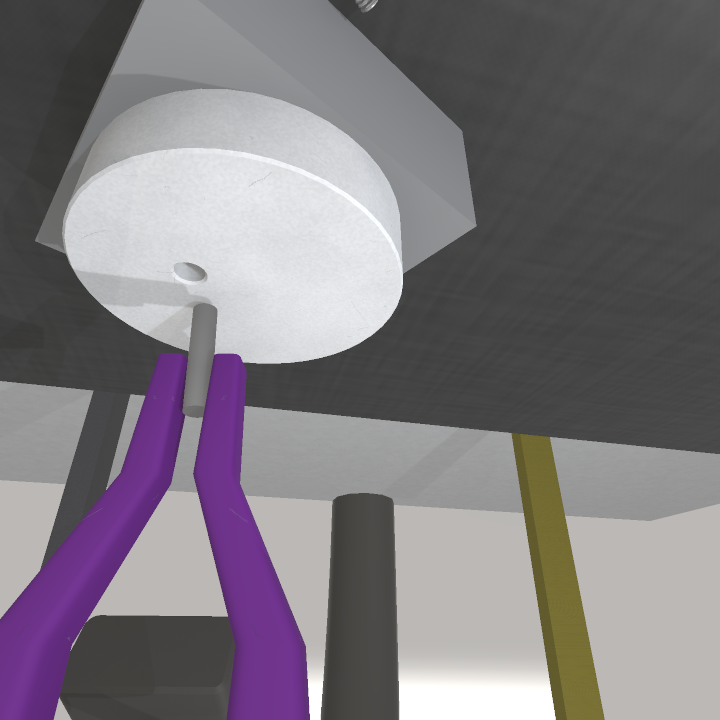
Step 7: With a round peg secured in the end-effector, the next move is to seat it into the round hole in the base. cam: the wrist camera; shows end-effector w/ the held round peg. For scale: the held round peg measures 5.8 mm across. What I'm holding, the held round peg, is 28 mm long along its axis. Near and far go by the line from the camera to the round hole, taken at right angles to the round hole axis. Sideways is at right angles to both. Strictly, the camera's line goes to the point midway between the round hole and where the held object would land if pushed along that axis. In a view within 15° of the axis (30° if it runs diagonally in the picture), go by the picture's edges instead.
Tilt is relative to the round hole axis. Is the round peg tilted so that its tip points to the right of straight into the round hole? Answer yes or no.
no

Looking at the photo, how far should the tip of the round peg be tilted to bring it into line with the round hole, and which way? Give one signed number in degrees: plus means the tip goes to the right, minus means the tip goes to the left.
4°

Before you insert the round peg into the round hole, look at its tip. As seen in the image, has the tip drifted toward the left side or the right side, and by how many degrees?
The left side, 4 degrees

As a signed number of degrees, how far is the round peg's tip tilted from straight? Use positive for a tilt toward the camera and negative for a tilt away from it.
-6°

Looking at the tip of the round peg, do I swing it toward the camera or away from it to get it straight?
Toward

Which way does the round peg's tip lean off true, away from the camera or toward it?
Away

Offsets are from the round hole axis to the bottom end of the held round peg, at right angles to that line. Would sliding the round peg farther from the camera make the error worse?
Yes

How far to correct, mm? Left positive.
5.3 mm

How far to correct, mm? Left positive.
5.3 mm

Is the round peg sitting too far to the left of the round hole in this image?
No
